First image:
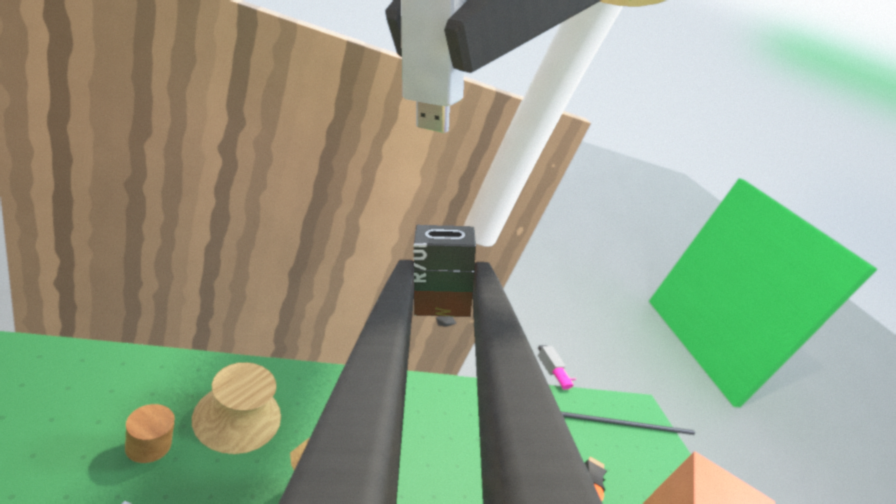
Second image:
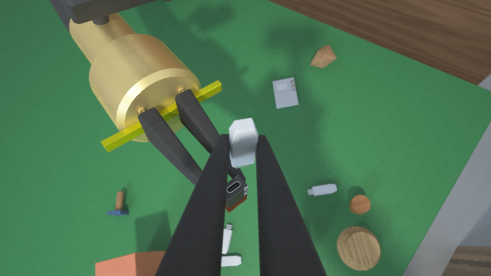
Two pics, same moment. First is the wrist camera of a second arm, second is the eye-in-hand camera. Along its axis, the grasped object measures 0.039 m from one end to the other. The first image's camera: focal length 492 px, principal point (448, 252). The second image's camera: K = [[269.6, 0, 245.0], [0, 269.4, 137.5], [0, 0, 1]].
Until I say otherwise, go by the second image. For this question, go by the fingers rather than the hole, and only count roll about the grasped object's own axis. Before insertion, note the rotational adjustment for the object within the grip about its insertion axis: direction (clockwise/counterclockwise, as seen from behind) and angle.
Clockwise, 14°
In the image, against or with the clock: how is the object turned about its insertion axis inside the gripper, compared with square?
against the clock
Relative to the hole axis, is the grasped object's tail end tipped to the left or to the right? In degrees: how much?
0°
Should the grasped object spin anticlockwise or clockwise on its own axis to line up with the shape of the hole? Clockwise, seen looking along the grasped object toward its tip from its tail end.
Anticlockwise
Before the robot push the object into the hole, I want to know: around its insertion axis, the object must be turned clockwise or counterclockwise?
Counterclockwise
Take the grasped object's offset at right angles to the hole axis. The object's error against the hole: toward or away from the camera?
Away
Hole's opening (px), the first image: (445, 234)
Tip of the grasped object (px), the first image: (432, 128)
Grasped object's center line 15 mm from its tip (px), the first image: (433, 62)
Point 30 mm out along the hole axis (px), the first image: (449, 121)
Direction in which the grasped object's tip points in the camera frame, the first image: [-0.03, 0.84, 0.54]
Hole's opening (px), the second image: (233, 187)
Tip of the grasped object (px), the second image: (241, 165)
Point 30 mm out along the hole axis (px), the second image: (233, 164)
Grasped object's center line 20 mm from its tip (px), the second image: (242, 146)
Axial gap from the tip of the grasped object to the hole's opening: 27.5 mm
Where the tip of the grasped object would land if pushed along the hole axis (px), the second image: (240, 185)
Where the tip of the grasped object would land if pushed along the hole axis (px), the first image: (430, 229)
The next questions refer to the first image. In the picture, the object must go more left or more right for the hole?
More right
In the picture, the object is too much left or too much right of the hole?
Too much left
